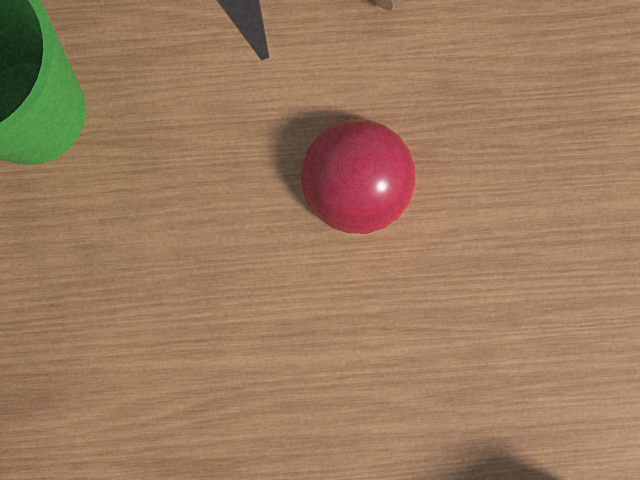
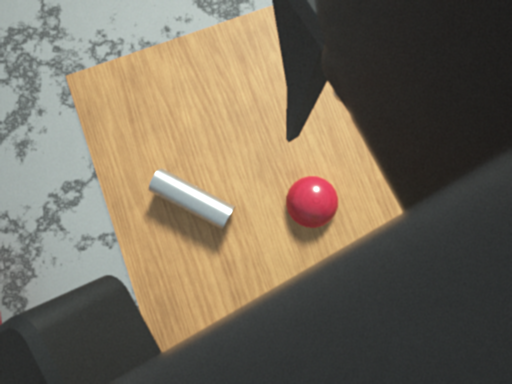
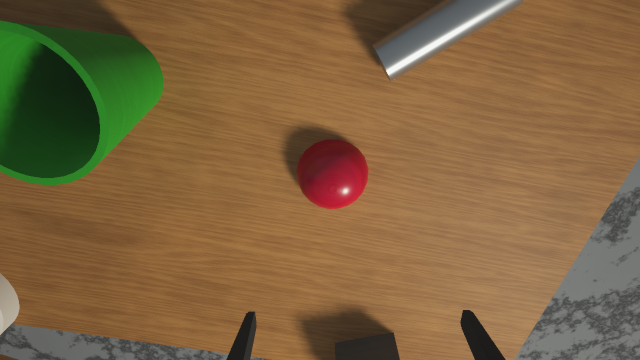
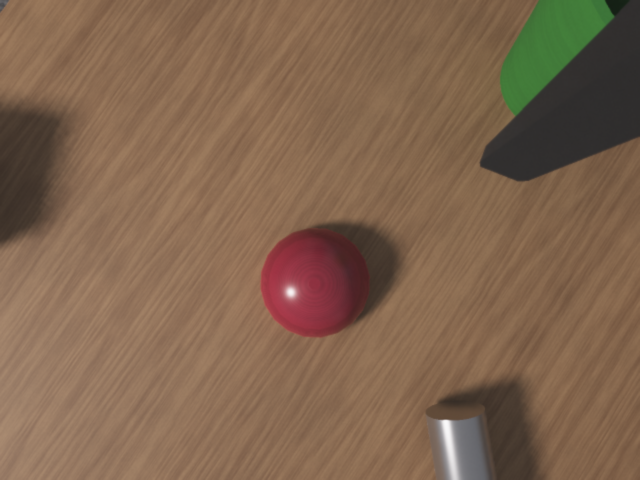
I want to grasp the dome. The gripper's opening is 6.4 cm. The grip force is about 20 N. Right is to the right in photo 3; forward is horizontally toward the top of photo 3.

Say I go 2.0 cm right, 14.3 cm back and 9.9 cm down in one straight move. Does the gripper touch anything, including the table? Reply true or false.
false
